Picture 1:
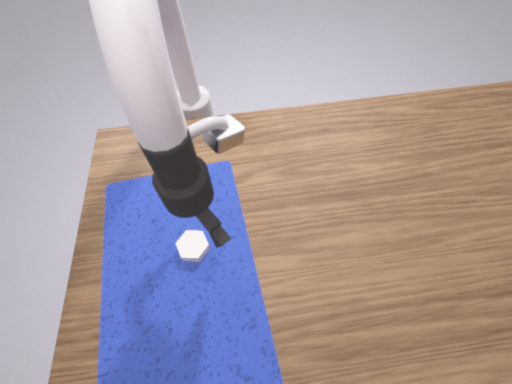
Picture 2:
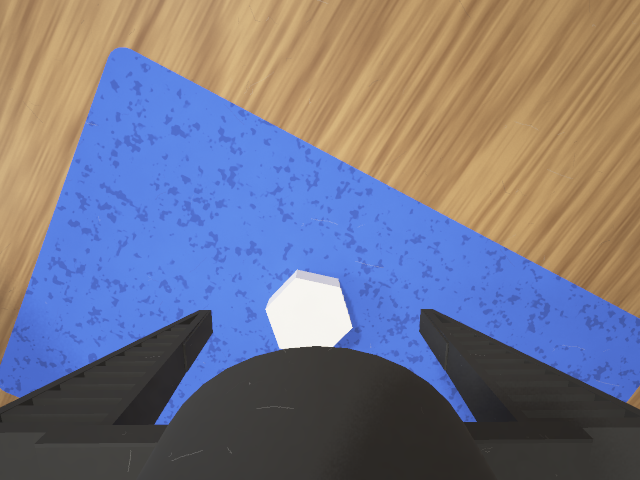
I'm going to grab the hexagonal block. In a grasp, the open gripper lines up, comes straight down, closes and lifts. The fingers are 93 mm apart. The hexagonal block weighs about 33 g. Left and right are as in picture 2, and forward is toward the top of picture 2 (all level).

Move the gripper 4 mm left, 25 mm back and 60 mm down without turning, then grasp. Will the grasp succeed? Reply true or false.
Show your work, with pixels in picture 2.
Open fingertips: (238, 315) and (382, 314)
Their height above the table: 15 mm
Way in: clear.
The fingers overlap it by 3 mm from their tips.
Width at the pads: 53 mm
Once gripped, the pads press on it about 10° from head-on.
Weight: about 33 g
Center of mass: (309, 312), 1 mm horizontally from the middle of where it's gripped
The pads can hold that.
Answer: true

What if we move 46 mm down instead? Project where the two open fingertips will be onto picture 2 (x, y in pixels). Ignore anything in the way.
(236, 286) and (395, 285)

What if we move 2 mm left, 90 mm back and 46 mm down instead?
(241, 419) and (386, 418)

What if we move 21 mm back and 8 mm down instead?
(220, 355) and (412, 353)

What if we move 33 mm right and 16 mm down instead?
(288, 306) and (474, 305)
